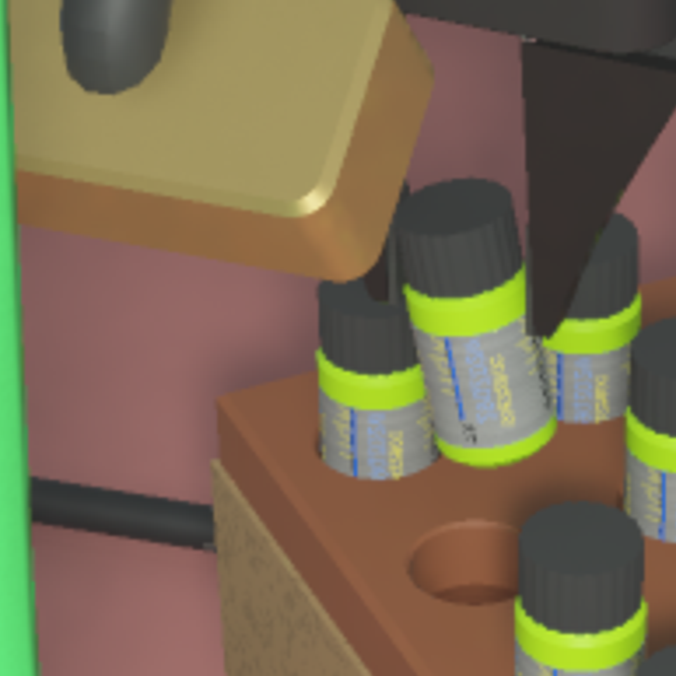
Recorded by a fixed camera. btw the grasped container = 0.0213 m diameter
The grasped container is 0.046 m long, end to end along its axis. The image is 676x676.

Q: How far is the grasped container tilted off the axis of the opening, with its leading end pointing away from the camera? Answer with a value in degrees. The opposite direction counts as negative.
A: -3.9

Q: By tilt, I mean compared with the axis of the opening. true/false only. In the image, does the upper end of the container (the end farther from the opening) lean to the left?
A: true

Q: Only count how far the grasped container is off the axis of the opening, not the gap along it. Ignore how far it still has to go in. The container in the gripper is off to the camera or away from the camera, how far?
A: Away from the camera, 14.0 mm.

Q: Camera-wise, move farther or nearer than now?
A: Nearer

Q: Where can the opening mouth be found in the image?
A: (475, 562)

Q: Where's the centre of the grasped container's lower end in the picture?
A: (498, 440)

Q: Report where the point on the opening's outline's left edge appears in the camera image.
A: (409, 562)

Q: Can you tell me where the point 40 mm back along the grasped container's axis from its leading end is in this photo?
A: (458, 238)

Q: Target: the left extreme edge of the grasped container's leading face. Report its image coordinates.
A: (449, 447)

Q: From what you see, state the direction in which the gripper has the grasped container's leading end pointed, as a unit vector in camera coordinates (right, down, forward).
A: [0.14, 0.81, 0.57]

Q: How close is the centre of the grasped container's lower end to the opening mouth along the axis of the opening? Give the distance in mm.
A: 15.9 mm

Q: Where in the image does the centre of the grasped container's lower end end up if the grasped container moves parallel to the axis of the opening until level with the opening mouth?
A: (498, 514)

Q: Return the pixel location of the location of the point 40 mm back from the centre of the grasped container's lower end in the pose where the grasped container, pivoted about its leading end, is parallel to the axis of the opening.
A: (496, 244)

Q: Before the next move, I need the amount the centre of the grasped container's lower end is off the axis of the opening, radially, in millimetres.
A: 14.6 mm
